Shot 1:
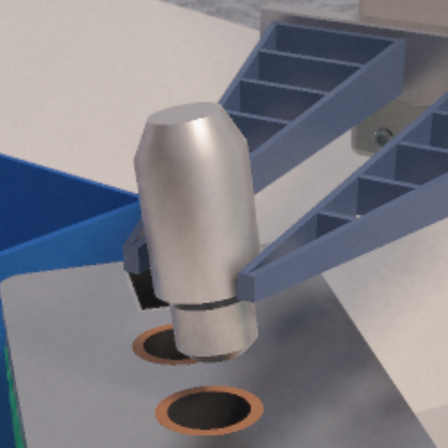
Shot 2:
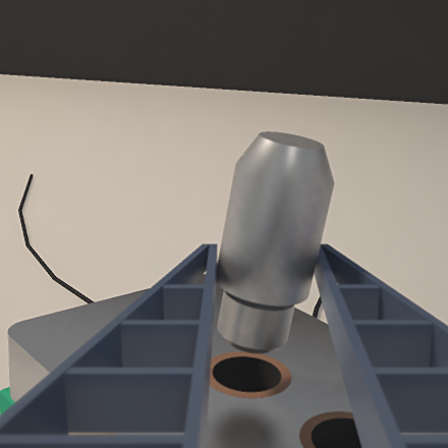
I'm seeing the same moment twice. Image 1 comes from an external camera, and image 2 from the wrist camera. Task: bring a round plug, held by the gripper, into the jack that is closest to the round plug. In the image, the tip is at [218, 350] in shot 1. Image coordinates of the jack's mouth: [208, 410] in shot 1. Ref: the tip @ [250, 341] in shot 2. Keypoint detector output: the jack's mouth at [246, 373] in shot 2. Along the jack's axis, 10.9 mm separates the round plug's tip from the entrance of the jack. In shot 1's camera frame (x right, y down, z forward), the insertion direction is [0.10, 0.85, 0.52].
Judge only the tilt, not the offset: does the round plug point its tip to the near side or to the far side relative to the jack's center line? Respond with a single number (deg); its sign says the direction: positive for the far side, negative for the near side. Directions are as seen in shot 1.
-3
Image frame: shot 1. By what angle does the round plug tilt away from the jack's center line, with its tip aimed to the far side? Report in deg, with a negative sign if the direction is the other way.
-3
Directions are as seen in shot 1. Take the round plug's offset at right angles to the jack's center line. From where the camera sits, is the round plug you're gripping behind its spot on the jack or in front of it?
Behind
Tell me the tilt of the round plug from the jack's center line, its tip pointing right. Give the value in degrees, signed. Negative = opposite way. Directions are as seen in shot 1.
5
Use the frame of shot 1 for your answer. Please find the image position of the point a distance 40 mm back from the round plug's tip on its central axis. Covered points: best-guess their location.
[189, 148]
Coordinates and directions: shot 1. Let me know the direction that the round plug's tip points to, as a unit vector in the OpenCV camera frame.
[0.19, 0.86, 0.47]
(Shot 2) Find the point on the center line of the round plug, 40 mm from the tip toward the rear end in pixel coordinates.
[285, 170]
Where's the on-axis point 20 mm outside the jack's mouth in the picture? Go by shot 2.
[253, 296]
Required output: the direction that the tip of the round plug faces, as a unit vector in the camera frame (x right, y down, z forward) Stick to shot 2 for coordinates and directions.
[-0.18, 0.93, 0.31]
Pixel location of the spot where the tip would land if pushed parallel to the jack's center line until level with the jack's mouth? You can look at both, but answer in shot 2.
[246, 383]
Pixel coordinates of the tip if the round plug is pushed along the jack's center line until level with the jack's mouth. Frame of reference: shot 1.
[220, 400]
